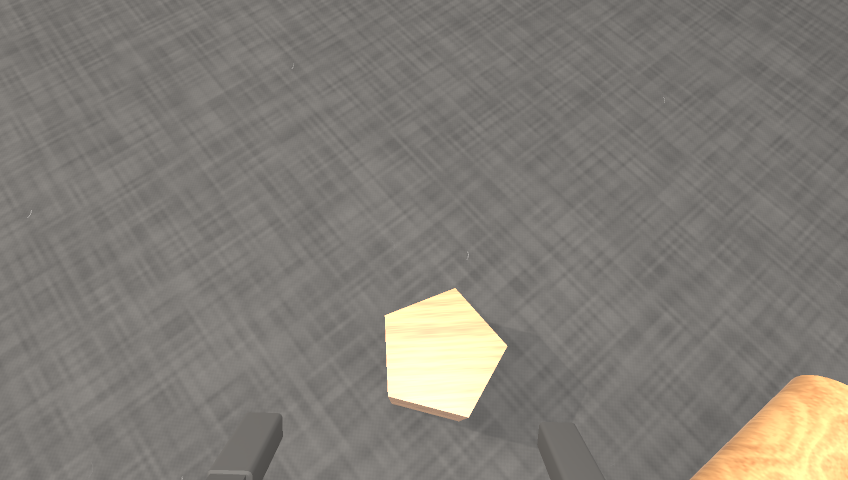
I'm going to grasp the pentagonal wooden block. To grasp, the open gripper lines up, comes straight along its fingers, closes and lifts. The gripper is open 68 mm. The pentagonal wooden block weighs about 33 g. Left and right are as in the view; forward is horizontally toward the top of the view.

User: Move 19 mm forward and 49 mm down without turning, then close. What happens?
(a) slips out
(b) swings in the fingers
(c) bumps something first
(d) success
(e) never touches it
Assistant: d
